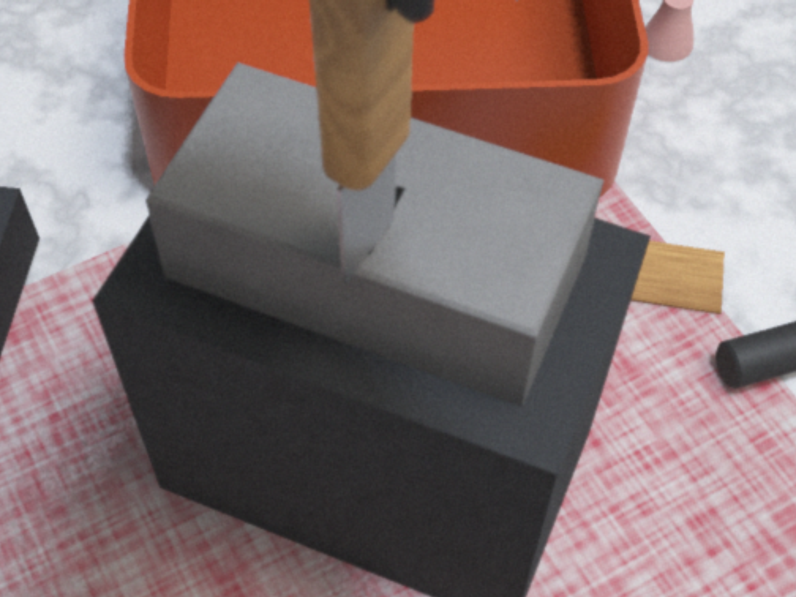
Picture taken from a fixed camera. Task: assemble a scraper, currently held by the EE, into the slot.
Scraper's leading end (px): [368, 251]
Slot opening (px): [383, 219]
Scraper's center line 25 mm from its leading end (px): [367, 188]
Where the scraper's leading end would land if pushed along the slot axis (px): [368, 254]

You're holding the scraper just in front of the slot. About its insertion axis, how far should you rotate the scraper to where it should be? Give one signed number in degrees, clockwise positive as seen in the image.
-10°

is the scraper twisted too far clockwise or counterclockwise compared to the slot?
clockwise

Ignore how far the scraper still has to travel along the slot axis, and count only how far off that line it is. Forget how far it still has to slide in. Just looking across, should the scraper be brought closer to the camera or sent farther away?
farther away

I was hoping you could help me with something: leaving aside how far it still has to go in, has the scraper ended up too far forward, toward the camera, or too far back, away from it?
forward

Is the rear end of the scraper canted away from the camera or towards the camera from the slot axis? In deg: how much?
7 degrees towards

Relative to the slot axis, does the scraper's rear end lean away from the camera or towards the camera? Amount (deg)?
7 degrees towards
